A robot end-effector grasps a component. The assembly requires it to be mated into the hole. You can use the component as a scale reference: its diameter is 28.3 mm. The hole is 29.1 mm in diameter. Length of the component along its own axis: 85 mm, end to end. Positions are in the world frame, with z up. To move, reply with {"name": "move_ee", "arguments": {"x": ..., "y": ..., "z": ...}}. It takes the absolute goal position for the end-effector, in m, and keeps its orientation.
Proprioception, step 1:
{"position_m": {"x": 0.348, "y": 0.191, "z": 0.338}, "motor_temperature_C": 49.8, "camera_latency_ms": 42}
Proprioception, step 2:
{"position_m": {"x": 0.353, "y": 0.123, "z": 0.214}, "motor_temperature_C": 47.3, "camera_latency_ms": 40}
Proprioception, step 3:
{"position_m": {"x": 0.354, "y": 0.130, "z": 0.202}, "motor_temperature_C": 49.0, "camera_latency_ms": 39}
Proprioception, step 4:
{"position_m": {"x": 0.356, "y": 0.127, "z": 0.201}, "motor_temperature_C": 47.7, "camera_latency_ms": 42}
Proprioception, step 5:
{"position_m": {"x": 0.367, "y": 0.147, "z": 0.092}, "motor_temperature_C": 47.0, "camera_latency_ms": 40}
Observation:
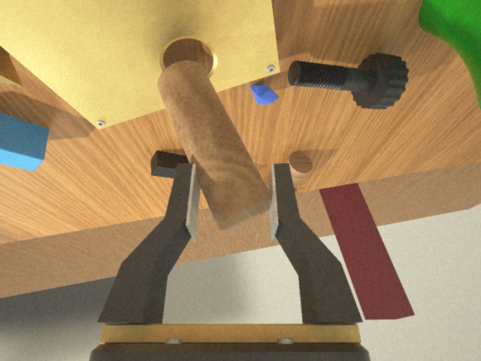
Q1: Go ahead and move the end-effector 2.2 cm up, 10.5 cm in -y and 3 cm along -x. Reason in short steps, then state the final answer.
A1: Now at {"x": 0.367, "y": 0.147, "z": 0.092}
Move by {"x": -0.030, "y": -0.105, "z": 0.022}
x: 0.367 - 0.030 = 0.337
y: 0.147 - 0.105 = 0.042
z: 0.092 + 0.022 = 0.114
Answer: {"name": "move_ee", "arguments": {"x": 0.337, "y": 0.042, "z": 0.114}}

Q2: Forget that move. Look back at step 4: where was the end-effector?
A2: {"x": 0.356, "y": 0.127, "z": 0.201}

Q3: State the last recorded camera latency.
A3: 40 ms
